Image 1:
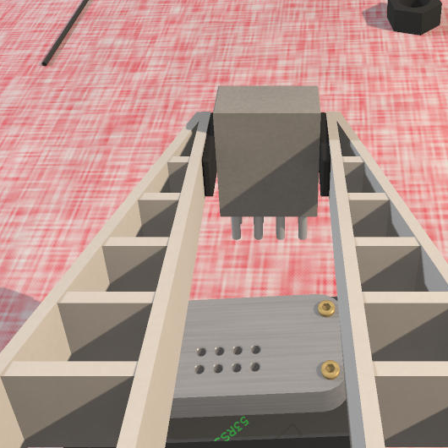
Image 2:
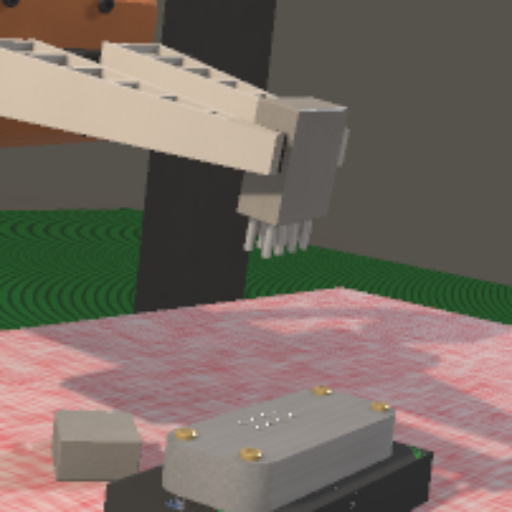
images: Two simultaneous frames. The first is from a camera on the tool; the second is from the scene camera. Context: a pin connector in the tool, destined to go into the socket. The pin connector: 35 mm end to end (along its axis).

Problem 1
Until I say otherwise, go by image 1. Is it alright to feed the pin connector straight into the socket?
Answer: No. Swing the pin connector's top 6.2° left and 7.5° toward the camera, pivoting on its lower end. Move the pin connector 16.8 mm left and 3.1 mm toward the camera. Then push it straight in.
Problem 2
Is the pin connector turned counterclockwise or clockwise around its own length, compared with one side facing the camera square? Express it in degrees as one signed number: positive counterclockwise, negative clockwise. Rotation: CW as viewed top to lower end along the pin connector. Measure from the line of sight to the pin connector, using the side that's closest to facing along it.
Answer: -2.0
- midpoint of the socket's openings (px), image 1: x=227, y=358
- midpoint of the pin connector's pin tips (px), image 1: x=269, y=229
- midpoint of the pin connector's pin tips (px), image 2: x=275, y=248
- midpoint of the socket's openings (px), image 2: x=269, y=419
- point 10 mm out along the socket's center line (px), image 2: x=273, y=380
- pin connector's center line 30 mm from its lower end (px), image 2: x=300, y=125
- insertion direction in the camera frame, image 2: [-0.11, 0.99, 0.05]
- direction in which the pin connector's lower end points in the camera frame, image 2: [-0.20, 0.96, 0.19]
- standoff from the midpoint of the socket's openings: 45.7 mm
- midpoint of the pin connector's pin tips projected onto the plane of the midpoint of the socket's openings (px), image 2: x=255, y=438
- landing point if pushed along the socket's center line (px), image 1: x=285, y=334
